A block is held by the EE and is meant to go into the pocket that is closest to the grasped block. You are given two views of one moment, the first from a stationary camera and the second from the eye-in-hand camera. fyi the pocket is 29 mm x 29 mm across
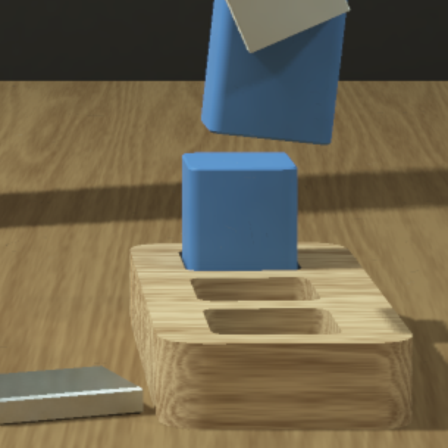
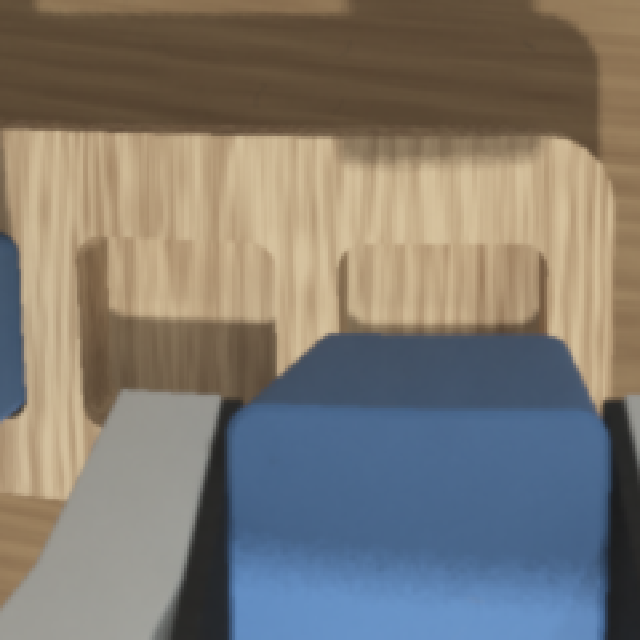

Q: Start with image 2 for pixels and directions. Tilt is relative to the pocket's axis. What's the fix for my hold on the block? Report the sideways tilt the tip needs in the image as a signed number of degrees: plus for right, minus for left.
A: -2°
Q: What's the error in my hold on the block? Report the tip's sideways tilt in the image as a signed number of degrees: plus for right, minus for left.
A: 2°
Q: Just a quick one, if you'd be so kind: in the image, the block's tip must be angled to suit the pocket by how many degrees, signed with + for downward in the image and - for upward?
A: -7°
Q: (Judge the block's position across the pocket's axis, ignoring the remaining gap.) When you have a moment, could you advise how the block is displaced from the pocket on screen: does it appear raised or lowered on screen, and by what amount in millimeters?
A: Lowered, 1.4 mm
